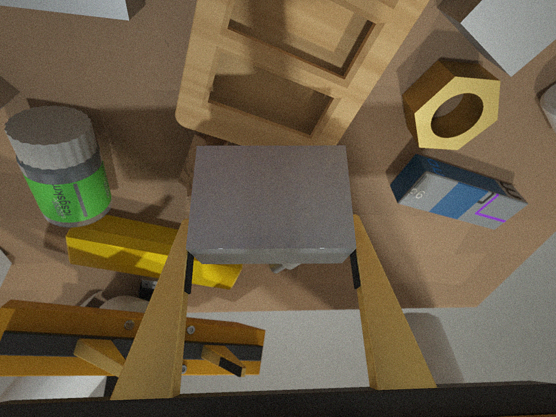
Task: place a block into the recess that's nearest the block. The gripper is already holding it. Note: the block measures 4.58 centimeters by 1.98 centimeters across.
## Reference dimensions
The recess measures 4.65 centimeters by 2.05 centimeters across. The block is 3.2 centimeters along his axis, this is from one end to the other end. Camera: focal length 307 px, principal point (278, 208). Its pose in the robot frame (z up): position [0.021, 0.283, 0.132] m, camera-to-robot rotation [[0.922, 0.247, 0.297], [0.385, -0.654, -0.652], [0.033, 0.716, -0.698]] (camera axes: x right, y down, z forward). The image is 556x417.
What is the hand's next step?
Swing the block's tail end 22 degrees closer to the camera, pivoting on its leading end. Turn it 23 degrees clockwise, as seen from its tail end. Move the block 0.5 mm right and 5.5 mm closer to the camera. Then slide it straight in.

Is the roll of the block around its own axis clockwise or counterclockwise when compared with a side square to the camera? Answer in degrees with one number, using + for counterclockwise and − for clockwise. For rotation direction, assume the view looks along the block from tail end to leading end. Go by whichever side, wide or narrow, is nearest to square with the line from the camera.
+1

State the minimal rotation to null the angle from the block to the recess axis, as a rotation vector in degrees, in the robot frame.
[-21, -7, 0]

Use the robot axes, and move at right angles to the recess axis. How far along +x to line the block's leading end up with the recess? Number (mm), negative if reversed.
-1.7

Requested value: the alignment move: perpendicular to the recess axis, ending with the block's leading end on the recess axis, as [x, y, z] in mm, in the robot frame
[-1.7, 5.2, 0.0]
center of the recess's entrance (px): (271, 102)
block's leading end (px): (271, 162)
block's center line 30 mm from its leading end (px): (271, 248)
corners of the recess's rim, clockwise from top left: (220, 54), (335, 100), (311, 141), (206, 104)
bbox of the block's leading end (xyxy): [196, 145, 345, 176]
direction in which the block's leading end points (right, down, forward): [-0.01, -0.93, 0.37]
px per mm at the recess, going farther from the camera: 2.4
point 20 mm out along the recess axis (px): (272, 129)
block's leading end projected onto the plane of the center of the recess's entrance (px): (270, 115)
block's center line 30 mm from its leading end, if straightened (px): (273, 230)
